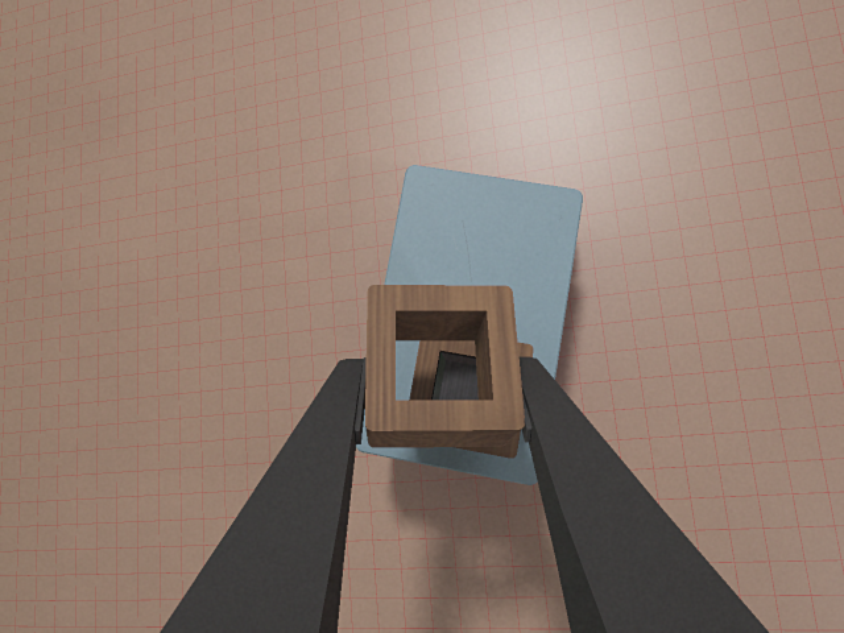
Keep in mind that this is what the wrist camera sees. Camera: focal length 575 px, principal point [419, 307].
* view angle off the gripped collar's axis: 17°
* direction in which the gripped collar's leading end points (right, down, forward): [-0.05, 0.41, 0.91]

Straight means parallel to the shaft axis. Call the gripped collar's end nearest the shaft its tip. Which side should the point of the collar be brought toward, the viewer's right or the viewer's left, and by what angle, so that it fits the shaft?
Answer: The viewer's right, 7°

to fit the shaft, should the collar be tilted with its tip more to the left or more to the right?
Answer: right
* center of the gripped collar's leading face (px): [436, 379]
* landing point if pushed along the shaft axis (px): [437, 379]
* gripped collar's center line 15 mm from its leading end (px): [441, 360]
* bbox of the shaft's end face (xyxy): [436, 359, 503, 428]

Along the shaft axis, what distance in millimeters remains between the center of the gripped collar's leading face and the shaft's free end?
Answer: Hard to tell when looking along the axis: roughly 3 to 19 mm. A side view would help.
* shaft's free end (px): [469, 393]

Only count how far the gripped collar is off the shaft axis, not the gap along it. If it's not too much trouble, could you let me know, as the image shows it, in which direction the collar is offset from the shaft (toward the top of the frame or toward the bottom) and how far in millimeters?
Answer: Toward the top of the frame, 3.7 mm

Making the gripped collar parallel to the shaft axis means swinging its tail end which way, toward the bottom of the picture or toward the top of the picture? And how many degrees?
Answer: down, 17°

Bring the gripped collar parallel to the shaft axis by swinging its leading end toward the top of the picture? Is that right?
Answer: yes
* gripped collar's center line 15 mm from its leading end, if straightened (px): [433, 380]
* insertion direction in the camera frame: [0.07, 0.11, 0.99]
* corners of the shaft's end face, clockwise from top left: [446, 359], [503, 370], [493, 428], [436, 417]

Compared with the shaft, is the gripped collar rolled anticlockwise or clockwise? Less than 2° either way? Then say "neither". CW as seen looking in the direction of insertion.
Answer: anticlockwise

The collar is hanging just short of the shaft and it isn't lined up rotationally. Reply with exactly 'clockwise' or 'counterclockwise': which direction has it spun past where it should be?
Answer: counterclockwise
